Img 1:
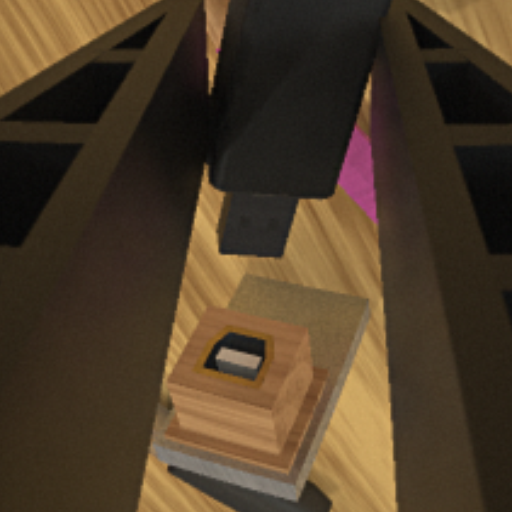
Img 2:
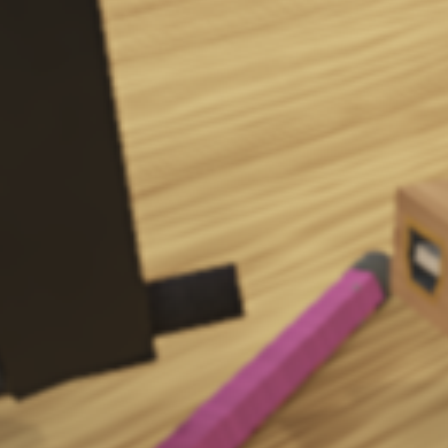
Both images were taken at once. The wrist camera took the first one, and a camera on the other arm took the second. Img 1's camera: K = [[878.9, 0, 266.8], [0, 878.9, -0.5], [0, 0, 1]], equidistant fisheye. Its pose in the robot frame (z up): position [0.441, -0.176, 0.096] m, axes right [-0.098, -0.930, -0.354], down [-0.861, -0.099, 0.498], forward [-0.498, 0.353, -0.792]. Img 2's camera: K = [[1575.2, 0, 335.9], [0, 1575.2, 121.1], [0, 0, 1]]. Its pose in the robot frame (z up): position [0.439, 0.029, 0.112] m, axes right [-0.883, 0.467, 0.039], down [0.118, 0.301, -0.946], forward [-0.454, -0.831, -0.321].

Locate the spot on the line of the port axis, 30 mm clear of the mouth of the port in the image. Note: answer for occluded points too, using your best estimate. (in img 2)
[216, 300]

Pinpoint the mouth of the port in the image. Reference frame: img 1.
[238, 354]

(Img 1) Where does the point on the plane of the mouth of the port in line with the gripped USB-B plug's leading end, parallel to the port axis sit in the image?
[266, 355]

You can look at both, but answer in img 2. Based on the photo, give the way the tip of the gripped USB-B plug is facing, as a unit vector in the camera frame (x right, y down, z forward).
[0.96, -0.20, 0.17]

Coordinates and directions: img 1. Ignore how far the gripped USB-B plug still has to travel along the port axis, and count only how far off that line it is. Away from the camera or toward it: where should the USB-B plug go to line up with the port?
Away from it

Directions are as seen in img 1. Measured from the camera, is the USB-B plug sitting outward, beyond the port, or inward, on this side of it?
Inward

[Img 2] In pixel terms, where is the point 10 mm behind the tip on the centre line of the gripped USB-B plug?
[162, 307]

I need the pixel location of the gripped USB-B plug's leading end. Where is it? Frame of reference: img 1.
[247, 237]

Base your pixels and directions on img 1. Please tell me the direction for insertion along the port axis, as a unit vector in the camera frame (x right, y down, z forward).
[0.10, 0.86, 0.50]

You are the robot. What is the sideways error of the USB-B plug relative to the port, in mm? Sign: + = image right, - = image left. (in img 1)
+4.1 mm

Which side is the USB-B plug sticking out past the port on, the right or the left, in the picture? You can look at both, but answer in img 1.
right

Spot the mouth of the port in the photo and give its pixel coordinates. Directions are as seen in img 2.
[423, 262]

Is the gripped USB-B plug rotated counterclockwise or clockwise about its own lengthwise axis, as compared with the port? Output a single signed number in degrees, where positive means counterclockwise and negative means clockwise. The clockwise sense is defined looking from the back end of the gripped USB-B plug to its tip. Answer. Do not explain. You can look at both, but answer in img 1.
27

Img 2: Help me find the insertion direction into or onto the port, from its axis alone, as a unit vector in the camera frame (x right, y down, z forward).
[0.88, -0.12, 0.45]

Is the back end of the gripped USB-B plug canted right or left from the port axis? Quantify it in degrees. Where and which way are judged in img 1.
Right, 17°

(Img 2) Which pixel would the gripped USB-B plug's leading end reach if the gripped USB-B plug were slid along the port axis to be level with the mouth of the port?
[407, 259]

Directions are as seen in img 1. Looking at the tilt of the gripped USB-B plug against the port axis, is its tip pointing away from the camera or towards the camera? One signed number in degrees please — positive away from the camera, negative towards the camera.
-1

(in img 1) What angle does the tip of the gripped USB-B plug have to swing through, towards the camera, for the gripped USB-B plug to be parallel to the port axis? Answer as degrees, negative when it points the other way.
-1

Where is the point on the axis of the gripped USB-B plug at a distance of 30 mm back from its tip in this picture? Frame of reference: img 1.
[298, 33]

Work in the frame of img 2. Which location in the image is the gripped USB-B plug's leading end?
[238, 289]

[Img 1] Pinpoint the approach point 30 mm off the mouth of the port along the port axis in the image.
[208, 210]
